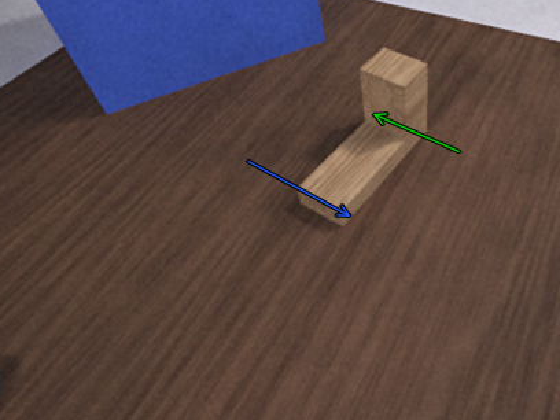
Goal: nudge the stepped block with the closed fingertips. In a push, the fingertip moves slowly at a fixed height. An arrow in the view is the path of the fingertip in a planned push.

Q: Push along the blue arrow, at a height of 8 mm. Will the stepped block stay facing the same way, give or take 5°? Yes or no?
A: No

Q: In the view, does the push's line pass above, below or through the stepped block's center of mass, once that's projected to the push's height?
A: Below it

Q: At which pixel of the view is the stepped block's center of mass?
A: [379, 128]

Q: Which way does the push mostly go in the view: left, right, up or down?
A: right
